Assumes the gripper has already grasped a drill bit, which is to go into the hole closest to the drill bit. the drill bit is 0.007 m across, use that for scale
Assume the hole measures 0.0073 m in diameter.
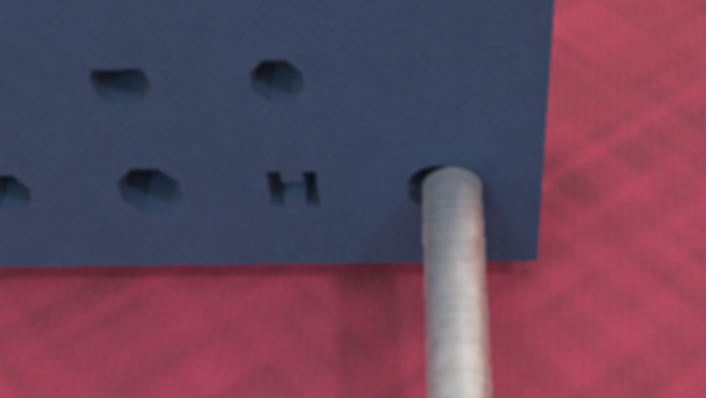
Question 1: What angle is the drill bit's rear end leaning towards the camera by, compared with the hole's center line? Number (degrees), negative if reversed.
-5
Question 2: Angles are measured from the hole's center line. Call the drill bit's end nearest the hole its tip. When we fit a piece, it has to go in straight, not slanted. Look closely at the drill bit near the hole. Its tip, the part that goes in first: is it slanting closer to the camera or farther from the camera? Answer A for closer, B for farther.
A
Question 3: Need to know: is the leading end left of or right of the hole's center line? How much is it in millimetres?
right, 2 mm
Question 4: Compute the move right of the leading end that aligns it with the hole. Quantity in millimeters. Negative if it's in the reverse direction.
-2
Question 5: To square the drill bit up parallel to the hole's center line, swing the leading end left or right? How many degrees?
right, 1°
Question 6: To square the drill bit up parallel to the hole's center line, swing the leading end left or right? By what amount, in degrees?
right, 1°
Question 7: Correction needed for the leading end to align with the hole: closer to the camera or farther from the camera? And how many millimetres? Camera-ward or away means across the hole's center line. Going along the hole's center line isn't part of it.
farther, 1 mm
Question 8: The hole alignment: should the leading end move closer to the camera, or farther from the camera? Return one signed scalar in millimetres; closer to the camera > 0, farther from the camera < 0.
-1
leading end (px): (451, 183)
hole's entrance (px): (436, 188)
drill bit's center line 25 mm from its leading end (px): (457, 356)
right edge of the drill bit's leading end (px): (475, 183)
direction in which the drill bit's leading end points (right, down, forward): [-0.03, -0.84, 0.55]
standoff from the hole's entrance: 0 mm
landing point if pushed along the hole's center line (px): (451, 181)
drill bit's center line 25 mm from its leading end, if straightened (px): (453, 343)
